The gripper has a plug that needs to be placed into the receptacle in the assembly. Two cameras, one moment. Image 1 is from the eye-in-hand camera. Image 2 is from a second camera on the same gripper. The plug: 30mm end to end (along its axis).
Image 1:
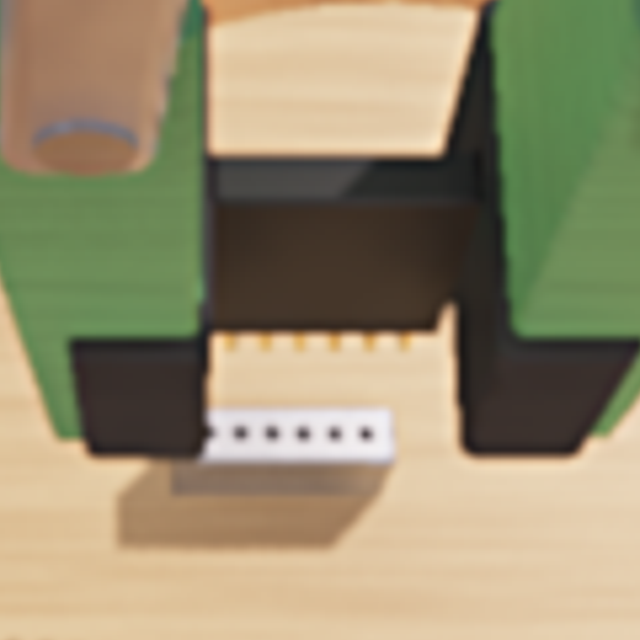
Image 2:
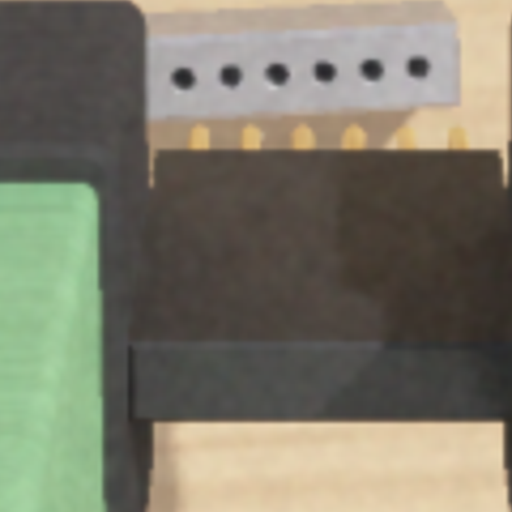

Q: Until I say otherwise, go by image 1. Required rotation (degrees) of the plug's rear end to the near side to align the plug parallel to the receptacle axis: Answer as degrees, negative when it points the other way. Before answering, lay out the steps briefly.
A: If it were straight, the plug would be seen about 28° from end-on
It's seen about 20° from end-on
Its rear end leans 28 - 20 = 8° to the near side, so its leading end points to the far side
Answer: -8

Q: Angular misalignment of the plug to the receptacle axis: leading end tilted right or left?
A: right
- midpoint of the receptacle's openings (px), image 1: [287, 433]
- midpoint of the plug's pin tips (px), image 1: [316, 345]
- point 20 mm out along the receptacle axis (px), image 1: [325, 320]
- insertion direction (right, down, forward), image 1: [-0.08, 0.47, 0.88]
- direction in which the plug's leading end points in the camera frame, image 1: [0.01, 0.37, 0.93]
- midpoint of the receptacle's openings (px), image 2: [301, 74]
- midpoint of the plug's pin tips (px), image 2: [328, 135]
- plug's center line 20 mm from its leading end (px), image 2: [328, 287]
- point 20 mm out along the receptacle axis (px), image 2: [337, 157]
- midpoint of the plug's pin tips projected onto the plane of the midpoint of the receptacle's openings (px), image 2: [301, 72]
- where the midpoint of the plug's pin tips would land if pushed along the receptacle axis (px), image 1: [287, 432]

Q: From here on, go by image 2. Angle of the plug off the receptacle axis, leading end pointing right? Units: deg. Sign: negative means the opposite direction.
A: 5

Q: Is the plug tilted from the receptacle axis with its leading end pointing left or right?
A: right
